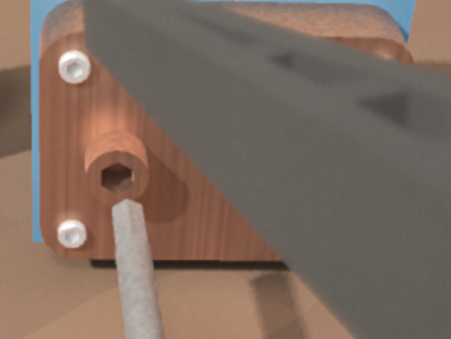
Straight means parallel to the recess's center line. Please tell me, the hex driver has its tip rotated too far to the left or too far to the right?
Too far to the left.

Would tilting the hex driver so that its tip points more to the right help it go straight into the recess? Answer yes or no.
yes

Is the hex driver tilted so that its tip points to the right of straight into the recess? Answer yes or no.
no

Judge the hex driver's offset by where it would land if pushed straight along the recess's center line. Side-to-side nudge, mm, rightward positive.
-1.2 mm

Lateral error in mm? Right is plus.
1.2 mm

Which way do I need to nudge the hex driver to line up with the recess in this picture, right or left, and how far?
Left, 1.2 mm

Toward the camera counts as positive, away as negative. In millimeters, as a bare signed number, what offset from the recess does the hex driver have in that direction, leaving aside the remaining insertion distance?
2.0

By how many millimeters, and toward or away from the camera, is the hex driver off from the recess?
2.0 mm toward the camera.

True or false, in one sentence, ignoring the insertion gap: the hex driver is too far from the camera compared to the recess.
False, it is not too far from the camera.
